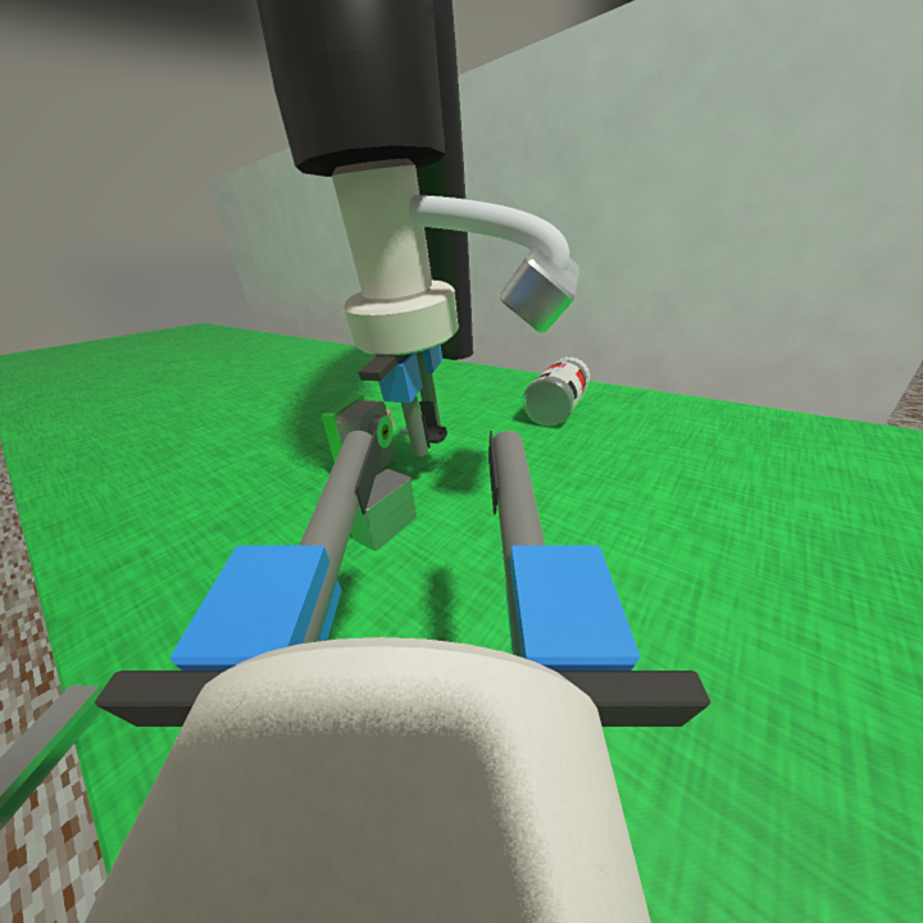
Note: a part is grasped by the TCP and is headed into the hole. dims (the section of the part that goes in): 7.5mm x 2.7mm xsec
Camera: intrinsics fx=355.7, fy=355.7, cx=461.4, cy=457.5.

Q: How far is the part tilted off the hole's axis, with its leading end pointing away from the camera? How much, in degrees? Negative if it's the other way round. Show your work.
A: If it were straight, the part would be seen about 64° from end-on
It's seen about 64° from end-on
Its rear end leans 64 - 64 = 0°
=> 0

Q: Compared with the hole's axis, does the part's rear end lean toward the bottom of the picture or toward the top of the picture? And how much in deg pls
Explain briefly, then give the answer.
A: Leading end at (402, 431)
30 mm back along its center line: (435, 434)
If it were straight, that would be at (435, 434)
The difference has a component of 0.0 px toward the top of the picture
At about 1.2 px/mm, that's 0.0 / 1.2 = 0.0 mm
Its rear end leans asin(0.0 / 30) = 0° that way
=> 0°

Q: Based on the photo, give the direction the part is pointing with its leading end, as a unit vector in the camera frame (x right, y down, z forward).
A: [-0.96, -0.10, 0.28]

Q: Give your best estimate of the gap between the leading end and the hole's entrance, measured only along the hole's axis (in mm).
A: 14.8 mm

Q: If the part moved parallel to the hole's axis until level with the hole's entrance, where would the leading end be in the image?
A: (387, 430)
